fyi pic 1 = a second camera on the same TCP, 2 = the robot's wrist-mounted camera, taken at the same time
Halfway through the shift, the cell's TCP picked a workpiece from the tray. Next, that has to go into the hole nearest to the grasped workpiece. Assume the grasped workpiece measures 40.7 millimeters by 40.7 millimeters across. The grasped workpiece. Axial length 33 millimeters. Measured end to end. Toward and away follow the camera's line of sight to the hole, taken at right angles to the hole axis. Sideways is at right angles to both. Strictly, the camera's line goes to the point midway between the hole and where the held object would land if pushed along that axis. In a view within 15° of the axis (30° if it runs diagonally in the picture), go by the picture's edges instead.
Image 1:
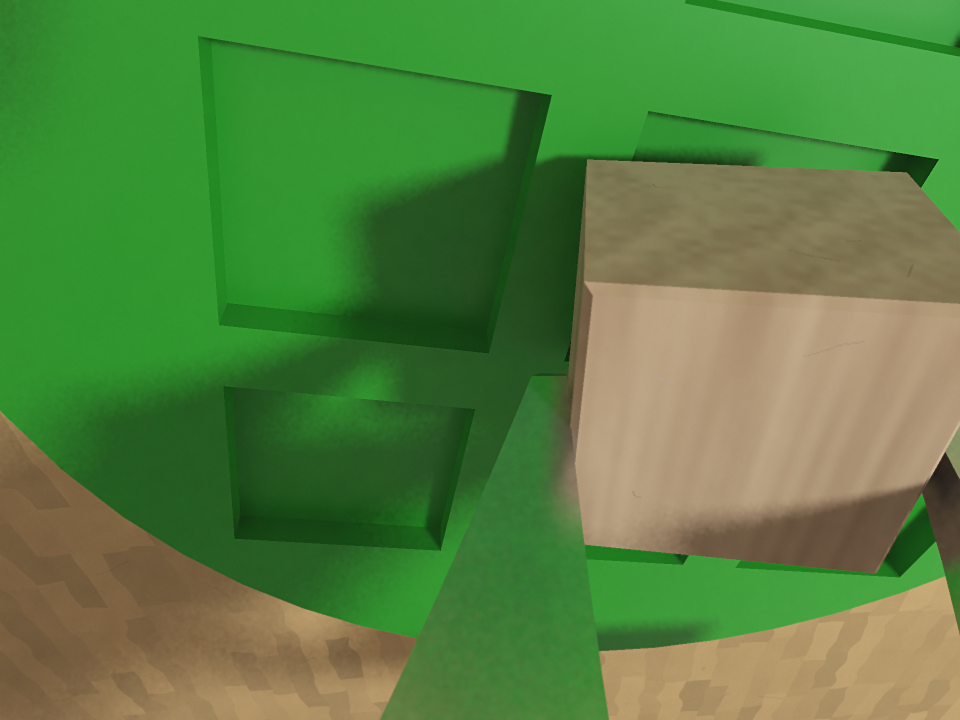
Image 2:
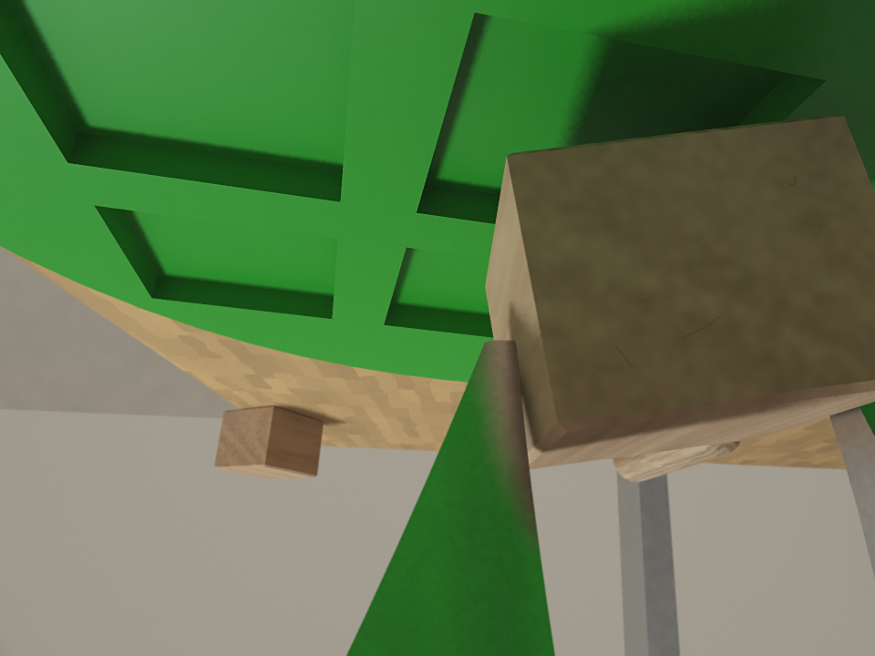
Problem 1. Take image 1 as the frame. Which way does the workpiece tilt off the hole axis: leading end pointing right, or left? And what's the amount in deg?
7 degrees right
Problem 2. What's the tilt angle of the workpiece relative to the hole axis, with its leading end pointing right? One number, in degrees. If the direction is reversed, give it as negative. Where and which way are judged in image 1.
+7
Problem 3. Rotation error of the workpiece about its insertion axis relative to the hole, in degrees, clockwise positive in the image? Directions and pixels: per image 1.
-11
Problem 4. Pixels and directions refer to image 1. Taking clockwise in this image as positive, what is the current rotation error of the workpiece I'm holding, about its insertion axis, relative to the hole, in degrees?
-11°
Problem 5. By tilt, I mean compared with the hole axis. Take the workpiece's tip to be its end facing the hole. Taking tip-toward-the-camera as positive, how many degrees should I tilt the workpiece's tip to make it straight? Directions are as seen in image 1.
8 degrees
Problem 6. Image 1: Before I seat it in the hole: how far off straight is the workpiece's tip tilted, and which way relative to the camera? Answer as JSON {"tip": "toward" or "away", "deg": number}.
{"tip": "away", "deg": 8}
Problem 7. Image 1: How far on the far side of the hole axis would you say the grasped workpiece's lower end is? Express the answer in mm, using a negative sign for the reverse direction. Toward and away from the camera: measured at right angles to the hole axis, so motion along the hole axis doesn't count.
-4.9
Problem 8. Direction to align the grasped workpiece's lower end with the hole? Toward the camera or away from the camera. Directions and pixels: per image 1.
away
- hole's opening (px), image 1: (733, 269)
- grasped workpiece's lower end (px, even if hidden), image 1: (711, 293)
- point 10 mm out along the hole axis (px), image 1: (756, 306)
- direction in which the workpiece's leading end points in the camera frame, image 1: [0.13, -0.61, 0.78]
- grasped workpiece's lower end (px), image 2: (627, 212)
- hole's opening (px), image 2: (584, 158)
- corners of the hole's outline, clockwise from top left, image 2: (474, 12), (826, 80), (650, 246), (416, 212)
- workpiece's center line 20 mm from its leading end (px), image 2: (659, 339)
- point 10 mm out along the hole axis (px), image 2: (586, 215)
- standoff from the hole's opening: 8.2 mm
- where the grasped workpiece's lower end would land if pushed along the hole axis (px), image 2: (624, 165)
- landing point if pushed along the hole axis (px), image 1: (695, 263)
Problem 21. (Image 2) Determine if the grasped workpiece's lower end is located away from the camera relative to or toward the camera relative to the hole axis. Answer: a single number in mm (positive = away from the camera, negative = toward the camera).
+3.0
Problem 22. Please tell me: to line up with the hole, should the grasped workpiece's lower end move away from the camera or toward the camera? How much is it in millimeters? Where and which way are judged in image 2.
3.0 mm toward
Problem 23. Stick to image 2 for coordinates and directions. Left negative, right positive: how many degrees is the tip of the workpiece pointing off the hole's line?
-10°
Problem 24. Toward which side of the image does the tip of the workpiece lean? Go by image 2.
Left
